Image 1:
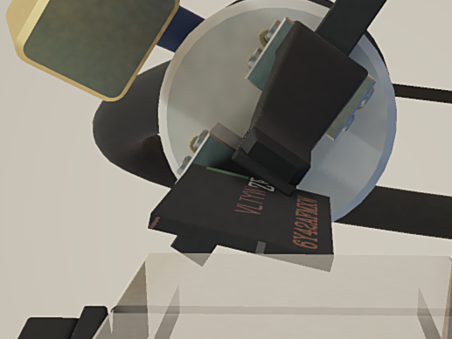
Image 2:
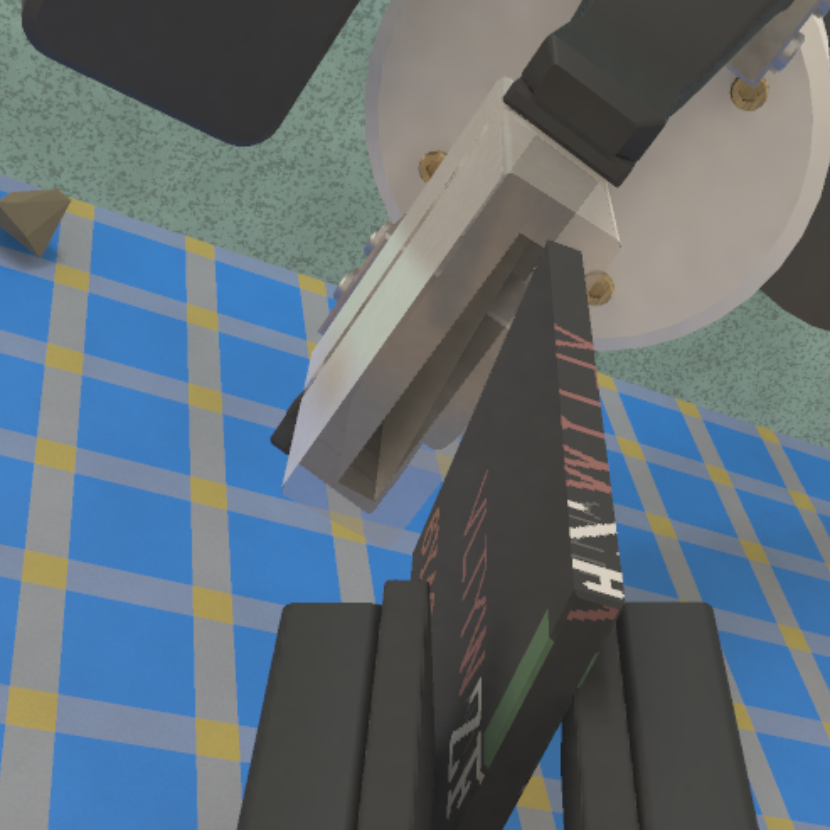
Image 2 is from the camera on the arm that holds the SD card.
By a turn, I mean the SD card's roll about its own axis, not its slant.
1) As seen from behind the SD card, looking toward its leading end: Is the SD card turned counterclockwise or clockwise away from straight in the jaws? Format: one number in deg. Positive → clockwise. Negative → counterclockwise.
21
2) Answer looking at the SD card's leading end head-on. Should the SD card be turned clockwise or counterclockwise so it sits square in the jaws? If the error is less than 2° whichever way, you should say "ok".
clockwise
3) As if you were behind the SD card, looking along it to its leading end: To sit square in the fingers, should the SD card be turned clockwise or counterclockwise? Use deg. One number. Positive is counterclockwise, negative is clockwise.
21
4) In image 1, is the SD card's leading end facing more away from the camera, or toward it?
toward
